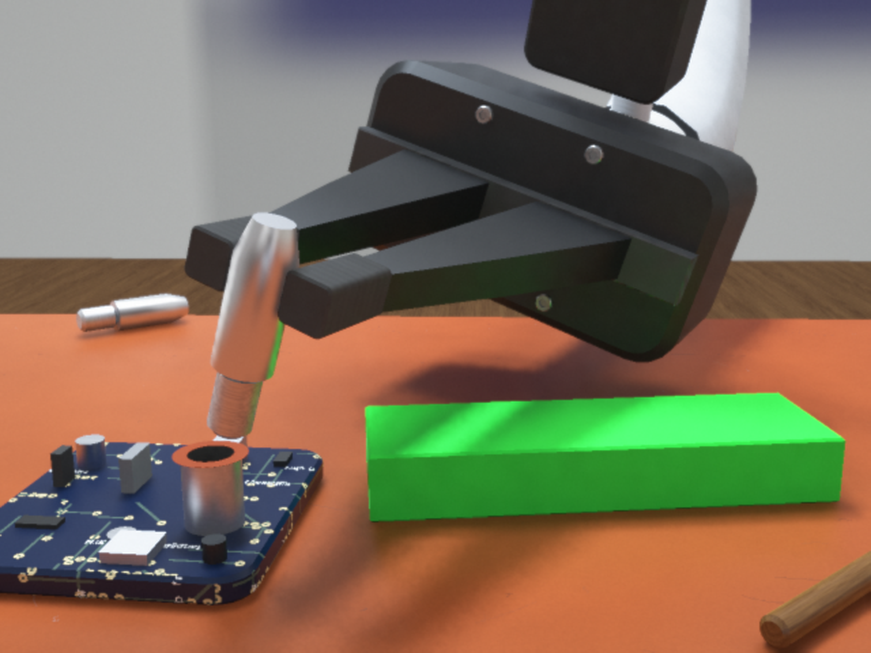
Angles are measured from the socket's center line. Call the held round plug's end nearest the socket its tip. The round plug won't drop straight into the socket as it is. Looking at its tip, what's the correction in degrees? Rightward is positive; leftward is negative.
+13°
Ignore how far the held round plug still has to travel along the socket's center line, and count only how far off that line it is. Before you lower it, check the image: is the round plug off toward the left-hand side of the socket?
No
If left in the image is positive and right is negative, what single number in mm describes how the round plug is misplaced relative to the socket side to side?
-4 mm
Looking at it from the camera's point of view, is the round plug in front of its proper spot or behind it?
front
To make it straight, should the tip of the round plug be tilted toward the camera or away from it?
The tip should be tilted 12° toward the camera.
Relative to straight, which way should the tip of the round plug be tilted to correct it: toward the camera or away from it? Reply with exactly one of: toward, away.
toward
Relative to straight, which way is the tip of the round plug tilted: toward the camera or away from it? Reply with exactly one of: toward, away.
away
